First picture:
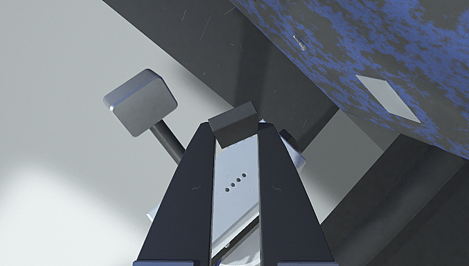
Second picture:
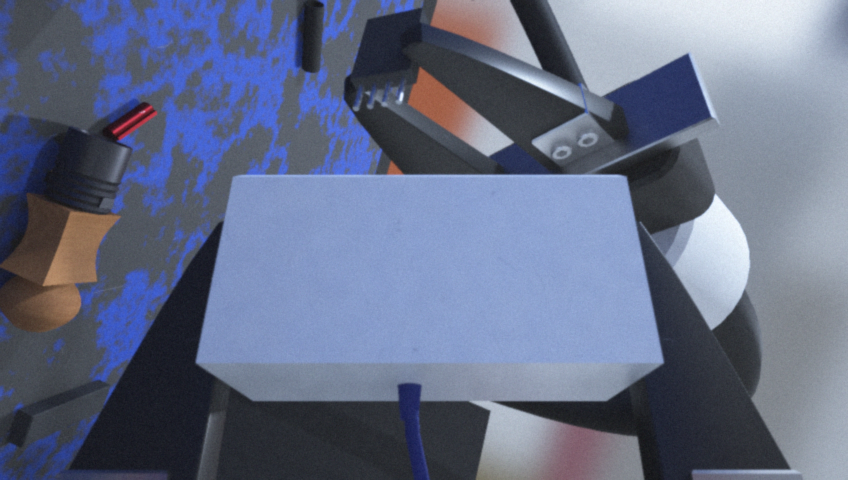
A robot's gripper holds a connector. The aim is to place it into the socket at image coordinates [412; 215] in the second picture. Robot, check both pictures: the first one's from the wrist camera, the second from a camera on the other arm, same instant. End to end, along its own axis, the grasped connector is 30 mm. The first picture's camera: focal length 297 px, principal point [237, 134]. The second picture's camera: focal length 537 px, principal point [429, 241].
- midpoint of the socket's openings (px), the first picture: [236, 182]
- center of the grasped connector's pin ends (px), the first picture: [239, 141]
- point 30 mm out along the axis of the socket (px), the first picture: [233, 160]
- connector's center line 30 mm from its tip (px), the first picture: [232, 115]
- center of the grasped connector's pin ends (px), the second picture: [377, 105]
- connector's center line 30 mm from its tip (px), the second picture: [397, 20]
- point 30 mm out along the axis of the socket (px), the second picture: [414, 106]
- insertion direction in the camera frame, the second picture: [0.00, 0.89, -0.46]
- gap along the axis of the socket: 24.9 mm
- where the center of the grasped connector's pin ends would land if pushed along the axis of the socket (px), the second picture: [371, 200]
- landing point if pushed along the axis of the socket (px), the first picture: [240, 161]
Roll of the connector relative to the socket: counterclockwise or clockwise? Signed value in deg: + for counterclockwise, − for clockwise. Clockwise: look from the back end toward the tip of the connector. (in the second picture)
-18
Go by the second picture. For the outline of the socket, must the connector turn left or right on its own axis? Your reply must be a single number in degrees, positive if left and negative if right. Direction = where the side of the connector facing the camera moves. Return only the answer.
-18
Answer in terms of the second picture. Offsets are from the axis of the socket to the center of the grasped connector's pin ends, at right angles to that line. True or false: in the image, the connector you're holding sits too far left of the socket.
True
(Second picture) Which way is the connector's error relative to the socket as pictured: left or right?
Left
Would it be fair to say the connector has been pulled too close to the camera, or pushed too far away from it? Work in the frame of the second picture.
pulled
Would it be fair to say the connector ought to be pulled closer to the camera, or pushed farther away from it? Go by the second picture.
pushed
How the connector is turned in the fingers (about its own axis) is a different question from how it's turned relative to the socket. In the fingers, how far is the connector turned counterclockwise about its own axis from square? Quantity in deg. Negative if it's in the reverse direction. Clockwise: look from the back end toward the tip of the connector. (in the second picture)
+24
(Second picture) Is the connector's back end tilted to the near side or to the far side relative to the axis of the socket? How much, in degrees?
far side, 4°
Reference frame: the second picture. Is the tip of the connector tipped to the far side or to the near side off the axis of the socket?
near side
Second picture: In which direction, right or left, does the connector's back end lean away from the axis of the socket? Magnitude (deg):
right, 7°
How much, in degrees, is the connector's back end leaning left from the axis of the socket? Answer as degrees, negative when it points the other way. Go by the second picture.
-7
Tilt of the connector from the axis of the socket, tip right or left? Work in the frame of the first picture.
right
